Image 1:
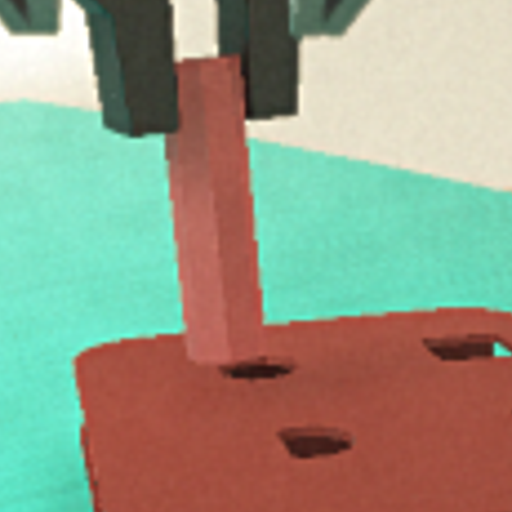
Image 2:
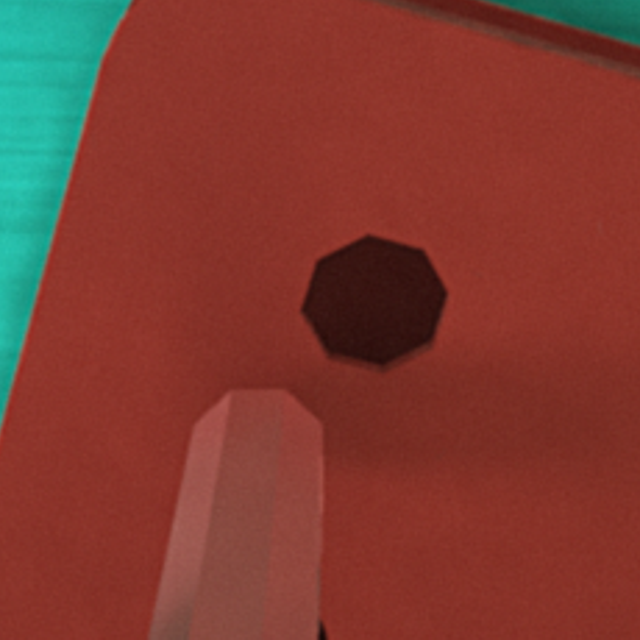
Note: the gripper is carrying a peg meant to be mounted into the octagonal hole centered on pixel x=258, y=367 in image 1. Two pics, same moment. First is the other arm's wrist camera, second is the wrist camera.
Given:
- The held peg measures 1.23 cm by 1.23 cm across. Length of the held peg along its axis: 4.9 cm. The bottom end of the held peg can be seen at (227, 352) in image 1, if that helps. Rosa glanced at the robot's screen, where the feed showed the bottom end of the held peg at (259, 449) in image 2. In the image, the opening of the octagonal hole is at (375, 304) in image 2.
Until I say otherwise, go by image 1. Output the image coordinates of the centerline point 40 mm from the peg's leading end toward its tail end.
(202, 113)
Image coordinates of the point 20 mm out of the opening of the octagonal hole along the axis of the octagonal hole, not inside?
(252, 258)
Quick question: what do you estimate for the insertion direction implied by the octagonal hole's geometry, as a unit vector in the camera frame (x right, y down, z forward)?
[0.07, 0.92, 0.38]
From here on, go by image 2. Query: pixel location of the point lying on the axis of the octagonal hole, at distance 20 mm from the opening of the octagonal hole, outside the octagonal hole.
(385, 407)
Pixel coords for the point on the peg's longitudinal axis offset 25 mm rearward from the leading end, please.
(239, 610)
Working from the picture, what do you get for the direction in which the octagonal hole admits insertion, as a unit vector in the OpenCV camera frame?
[-0.02, -0.22, 0.98]
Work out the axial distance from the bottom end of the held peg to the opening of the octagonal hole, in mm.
7 mm
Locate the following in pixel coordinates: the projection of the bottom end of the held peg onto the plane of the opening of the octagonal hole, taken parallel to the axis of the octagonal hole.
(261, 410)
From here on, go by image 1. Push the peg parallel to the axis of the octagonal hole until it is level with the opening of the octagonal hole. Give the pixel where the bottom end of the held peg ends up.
(229, 395)
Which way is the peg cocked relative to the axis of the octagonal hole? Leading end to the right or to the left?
Right
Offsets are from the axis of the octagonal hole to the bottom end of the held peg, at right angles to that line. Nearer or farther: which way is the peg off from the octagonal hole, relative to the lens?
Nearer
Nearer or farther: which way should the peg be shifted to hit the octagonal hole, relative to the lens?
Farther
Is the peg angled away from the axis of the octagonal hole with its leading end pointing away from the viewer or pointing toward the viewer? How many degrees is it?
Toward, 1°
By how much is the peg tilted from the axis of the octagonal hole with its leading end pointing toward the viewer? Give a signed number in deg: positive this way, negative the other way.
1
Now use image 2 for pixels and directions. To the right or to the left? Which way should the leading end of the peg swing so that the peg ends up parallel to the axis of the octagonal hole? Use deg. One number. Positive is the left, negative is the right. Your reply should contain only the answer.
1
